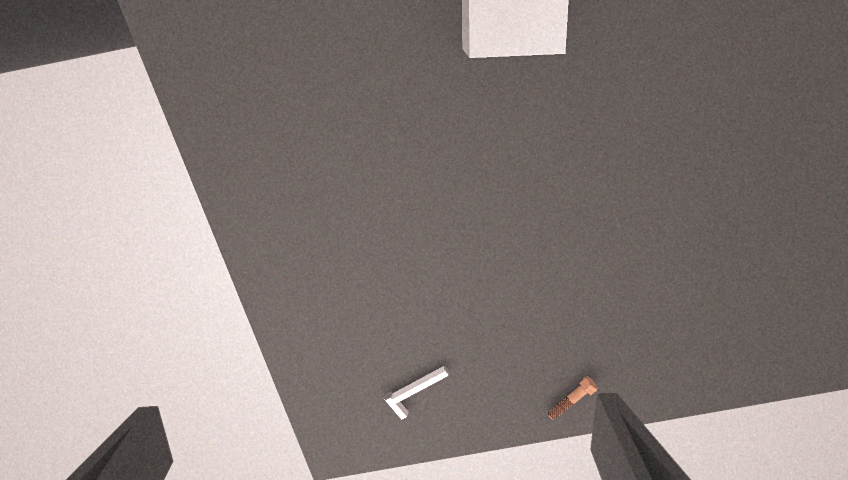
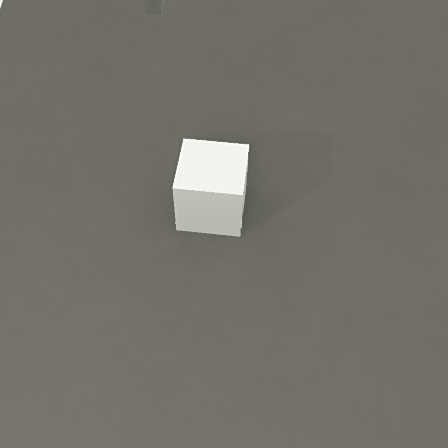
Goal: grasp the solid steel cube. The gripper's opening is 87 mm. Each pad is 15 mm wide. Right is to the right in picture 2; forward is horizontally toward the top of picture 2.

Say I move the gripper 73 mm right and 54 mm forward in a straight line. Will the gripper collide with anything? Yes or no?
No
